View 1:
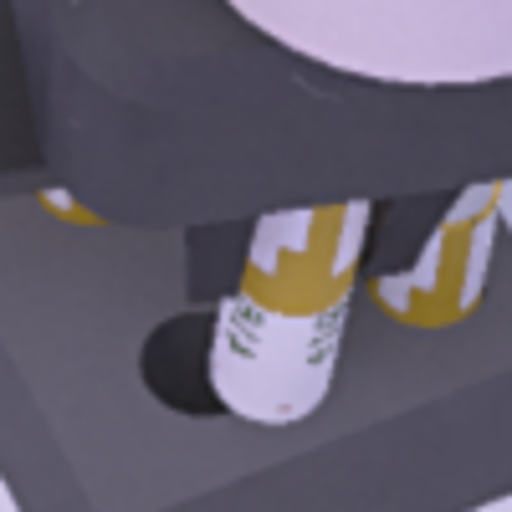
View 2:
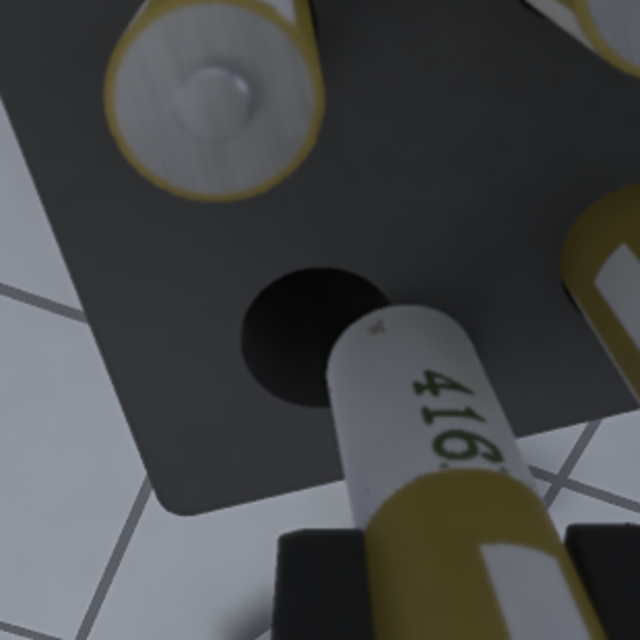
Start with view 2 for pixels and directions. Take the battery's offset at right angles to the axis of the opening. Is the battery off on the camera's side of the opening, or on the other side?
the other side

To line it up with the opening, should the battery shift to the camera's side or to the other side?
the camera's side

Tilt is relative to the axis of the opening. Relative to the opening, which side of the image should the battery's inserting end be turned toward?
Right

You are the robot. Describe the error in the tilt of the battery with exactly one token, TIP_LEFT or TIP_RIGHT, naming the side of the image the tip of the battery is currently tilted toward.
TIP_LEFT

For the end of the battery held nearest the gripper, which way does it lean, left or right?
right

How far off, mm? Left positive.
-7.2 mm
